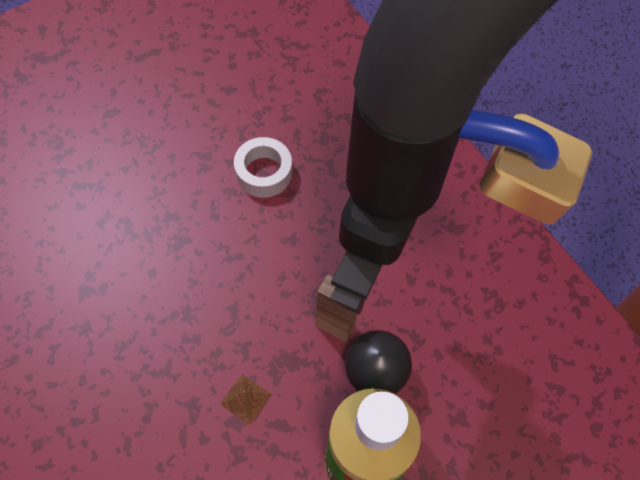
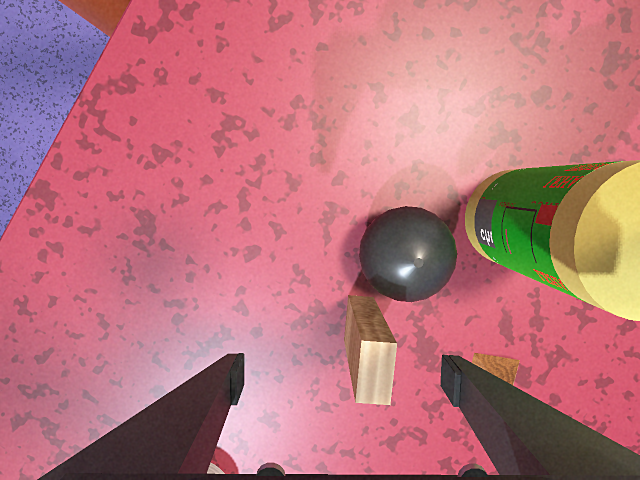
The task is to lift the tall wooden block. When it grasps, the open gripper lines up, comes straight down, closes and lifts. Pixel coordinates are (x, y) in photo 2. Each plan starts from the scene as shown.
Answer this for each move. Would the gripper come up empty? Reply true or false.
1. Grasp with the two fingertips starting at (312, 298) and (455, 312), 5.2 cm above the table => true
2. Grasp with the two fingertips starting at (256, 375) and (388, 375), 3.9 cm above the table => true
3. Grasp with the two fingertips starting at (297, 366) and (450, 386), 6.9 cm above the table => false
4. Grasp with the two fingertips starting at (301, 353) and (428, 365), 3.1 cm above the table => false
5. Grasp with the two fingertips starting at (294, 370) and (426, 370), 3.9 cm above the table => false
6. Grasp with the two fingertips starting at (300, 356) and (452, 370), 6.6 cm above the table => false
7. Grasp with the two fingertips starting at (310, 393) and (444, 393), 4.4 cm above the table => true
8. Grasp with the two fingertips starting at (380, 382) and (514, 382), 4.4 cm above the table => true
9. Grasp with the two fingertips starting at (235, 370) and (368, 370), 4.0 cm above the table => true
